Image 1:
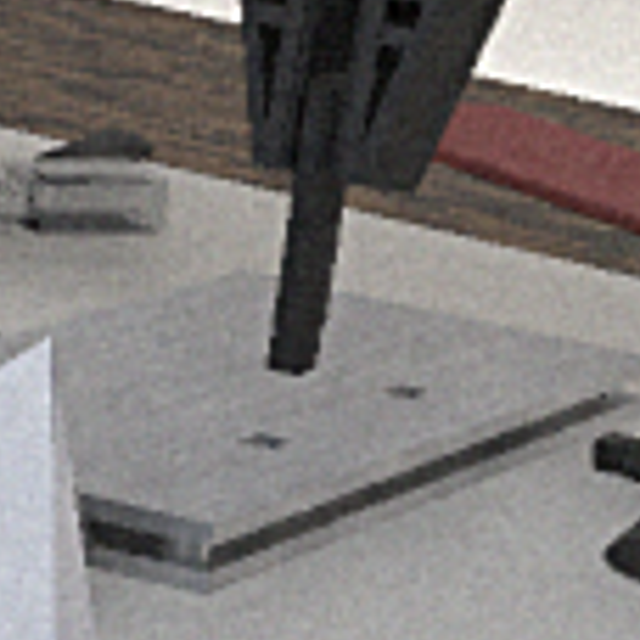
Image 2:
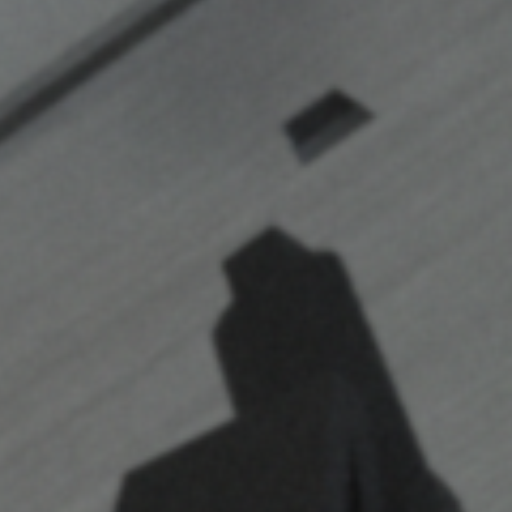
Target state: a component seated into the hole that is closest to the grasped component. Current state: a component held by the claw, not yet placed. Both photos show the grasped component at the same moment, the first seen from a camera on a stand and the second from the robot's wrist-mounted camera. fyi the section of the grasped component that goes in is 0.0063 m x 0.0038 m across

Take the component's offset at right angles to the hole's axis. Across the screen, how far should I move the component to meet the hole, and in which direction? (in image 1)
2.0 mm to the left
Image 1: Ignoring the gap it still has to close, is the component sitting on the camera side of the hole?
No
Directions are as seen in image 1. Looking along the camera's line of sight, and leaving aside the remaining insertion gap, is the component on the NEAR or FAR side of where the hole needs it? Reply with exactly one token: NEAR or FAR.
FAR
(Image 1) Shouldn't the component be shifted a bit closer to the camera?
Yes
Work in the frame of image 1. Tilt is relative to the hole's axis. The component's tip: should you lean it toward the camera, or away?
toward
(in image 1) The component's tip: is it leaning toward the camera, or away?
away
